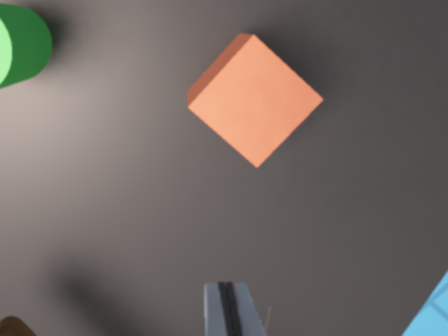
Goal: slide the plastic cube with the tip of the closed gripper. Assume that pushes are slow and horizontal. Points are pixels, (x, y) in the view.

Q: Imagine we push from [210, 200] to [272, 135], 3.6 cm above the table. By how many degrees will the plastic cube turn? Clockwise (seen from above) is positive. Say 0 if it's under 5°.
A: -29
